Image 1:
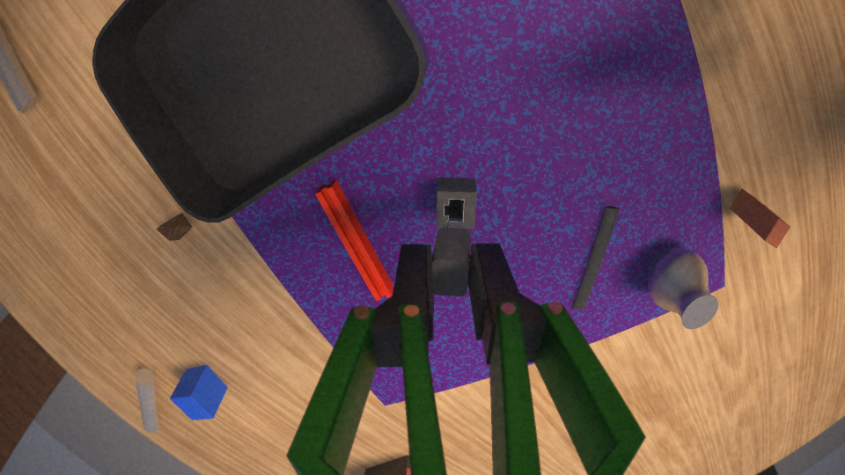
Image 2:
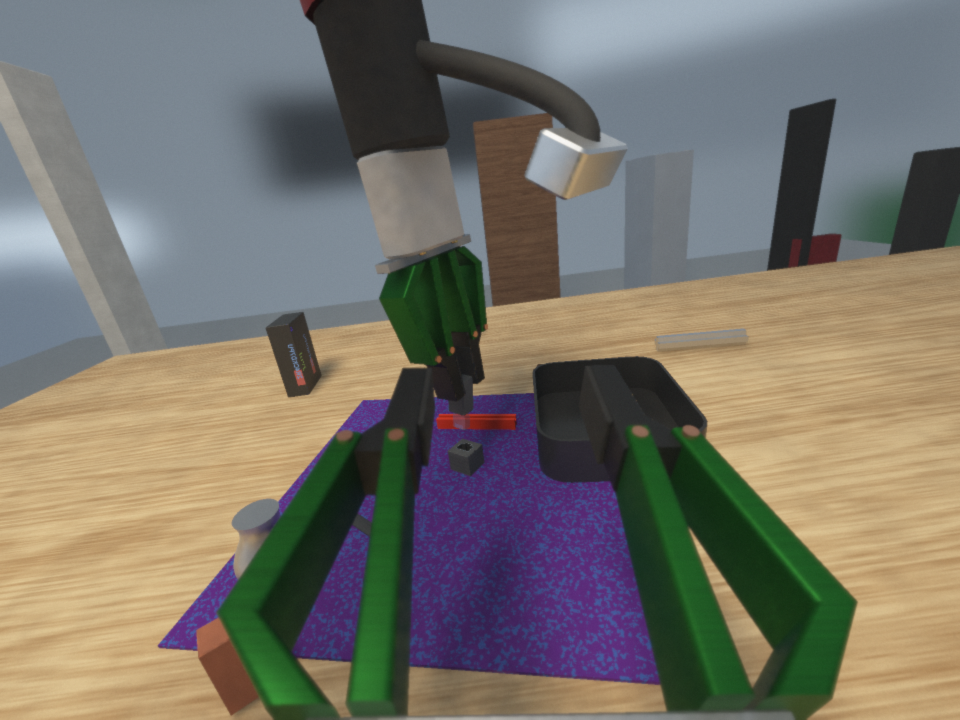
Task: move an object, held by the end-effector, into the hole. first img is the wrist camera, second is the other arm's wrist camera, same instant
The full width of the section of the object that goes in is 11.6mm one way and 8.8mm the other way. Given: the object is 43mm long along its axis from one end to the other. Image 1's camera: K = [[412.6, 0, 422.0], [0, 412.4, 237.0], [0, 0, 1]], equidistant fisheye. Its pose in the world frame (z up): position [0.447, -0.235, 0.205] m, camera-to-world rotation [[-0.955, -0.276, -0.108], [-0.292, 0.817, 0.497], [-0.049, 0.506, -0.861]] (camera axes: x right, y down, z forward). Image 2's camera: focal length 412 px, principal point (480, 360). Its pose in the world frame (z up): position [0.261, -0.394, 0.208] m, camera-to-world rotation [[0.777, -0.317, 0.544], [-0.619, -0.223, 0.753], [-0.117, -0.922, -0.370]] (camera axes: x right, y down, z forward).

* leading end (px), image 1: (455, 229)
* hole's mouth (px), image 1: (456, 210)
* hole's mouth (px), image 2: (464, 447)
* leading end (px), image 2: (461, 426)
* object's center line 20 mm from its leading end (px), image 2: (460, 404)
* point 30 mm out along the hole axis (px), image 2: (459, 415)
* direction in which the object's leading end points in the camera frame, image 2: [0.02, 0.94, 0.35]
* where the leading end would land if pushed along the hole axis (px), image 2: (464, 446)
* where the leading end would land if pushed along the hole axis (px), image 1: (454, 211)
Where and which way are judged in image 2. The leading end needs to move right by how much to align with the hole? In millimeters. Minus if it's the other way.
-0.1
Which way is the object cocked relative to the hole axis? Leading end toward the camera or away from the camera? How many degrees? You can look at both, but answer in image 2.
toward, 0.5°
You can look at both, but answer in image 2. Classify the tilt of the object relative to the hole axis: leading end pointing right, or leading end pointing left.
left
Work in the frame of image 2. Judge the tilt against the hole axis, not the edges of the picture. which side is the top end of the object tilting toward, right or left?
right
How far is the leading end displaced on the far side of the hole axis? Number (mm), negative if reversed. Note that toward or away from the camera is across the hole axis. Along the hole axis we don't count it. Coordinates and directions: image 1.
0.4
